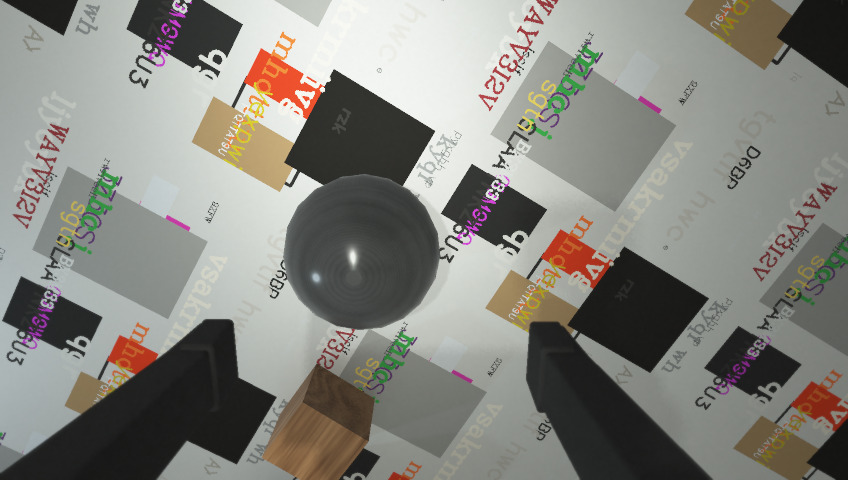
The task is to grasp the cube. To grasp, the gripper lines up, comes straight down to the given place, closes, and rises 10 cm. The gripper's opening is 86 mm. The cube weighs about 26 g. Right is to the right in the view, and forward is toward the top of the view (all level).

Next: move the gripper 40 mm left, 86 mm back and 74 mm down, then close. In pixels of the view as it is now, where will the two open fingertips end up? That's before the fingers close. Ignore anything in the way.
(217, 444) and (402, 445)

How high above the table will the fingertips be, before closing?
30 mm

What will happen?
It's held firmly, and lifts cleanly.
